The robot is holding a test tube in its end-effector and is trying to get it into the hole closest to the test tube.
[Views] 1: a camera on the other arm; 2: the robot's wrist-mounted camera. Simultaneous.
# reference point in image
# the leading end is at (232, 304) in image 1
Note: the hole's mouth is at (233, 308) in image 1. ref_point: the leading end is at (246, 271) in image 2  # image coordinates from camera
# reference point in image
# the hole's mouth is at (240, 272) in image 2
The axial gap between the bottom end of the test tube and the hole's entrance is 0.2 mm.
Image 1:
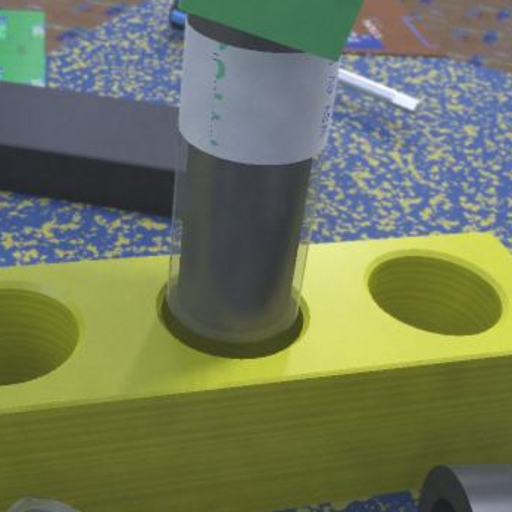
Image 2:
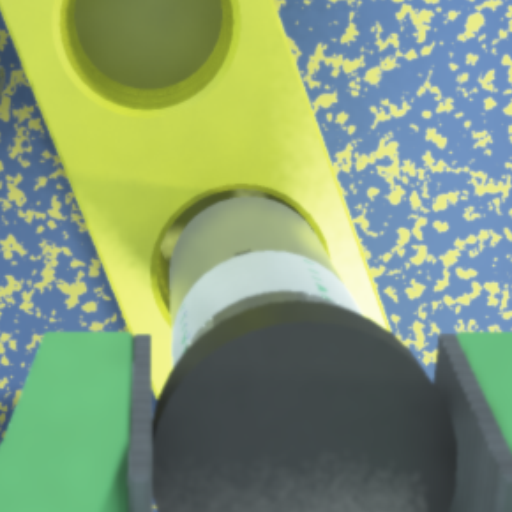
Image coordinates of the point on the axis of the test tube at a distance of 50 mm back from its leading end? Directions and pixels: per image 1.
(260, 67)
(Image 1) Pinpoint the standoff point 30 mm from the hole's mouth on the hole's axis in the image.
(249, 175)
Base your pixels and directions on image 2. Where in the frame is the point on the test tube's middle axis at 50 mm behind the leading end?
(276, 374)
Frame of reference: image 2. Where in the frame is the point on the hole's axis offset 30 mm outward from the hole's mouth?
(255, 327)
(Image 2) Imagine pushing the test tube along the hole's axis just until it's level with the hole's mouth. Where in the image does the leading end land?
(246, 271)
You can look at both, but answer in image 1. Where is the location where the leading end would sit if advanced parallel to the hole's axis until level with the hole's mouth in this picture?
(232, 304)
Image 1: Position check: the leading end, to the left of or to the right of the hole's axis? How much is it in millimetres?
0 mm
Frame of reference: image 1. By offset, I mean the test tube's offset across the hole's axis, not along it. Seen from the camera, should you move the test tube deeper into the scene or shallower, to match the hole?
Shallower
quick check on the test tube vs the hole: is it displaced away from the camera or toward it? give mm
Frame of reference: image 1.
away from the camera, 1 mm
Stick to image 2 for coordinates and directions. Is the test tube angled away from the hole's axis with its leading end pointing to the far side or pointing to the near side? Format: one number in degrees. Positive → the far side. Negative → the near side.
0
